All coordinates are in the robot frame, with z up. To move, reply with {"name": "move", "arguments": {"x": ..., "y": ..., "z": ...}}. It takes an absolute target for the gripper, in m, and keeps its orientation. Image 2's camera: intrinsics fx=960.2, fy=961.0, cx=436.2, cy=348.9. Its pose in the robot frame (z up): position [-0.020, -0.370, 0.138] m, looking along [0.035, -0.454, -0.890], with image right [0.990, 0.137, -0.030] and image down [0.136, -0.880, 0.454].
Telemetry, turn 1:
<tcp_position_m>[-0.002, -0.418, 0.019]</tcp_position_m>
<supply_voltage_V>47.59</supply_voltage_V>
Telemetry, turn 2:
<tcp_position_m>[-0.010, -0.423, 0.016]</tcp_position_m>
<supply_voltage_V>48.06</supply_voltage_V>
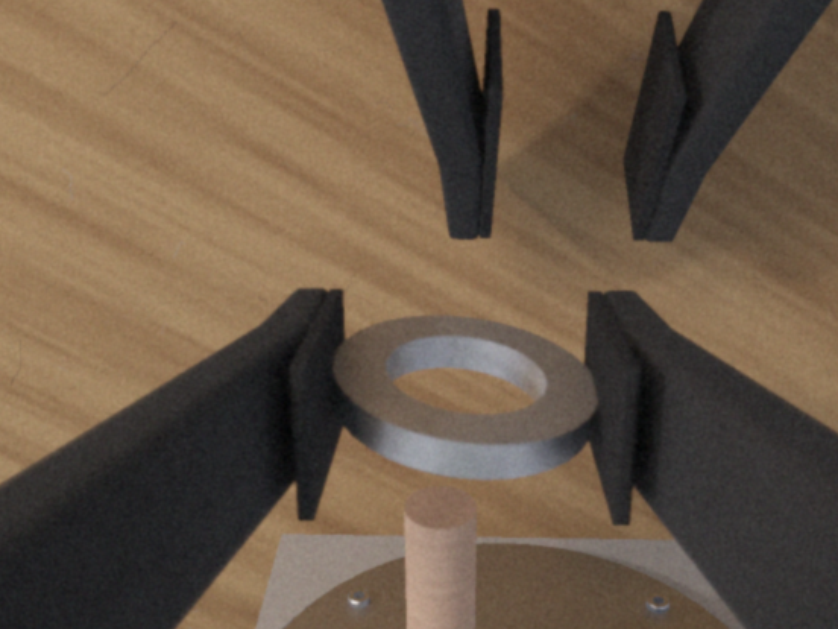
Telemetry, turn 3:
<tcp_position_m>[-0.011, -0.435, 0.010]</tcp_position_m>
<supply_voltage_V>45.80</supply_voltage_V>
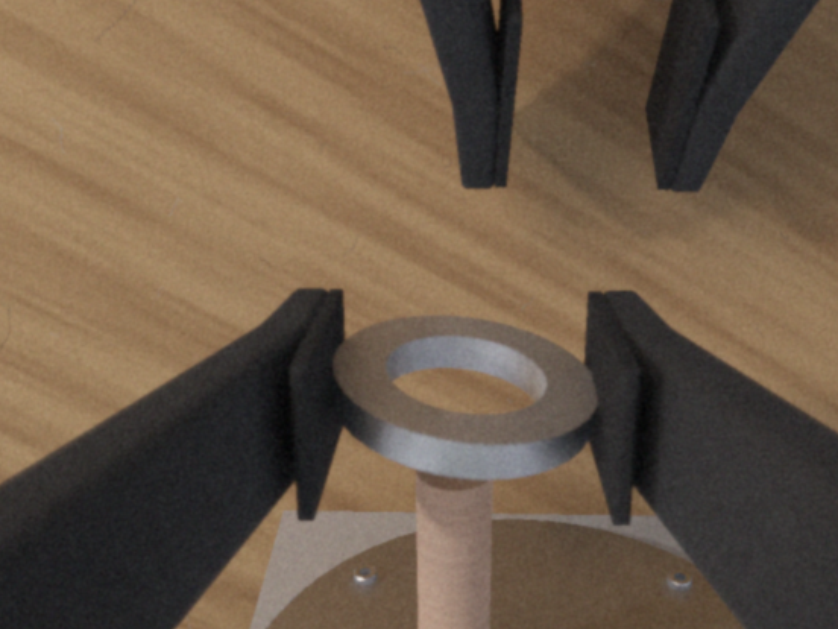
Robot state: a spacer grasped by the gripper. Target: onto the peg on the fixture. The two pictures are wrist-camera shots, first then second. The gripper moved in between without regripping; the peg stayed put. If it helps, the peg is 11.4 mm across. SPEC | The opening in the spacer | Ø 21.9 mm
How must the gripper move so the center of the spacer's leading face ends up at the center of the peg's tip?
{"name": "move", "arguments": {"x": -0.010, "y": -0.447, "z": 0.007}}
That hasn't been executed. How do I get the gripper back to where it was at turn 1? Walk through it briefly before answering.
Now at [-0.011, -0.435, 0.010]
Move by [0.009, 0.017, 0.009]
x: -0.011 + 0.009 = -0.002
y: -0.435 + 0.017 = -0.418
z: 0.010 + 0.009 = 0.019
=> {"name": "move", "arguments": {"x": -0.002, "y": -0.418, "z": 0.019}}
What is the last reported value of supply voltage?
45.80 V
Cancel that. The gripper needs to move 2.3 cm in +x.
{"name": "move", "arguments": {"x": 0.012, "y": -0.435, "z": 0.010}}
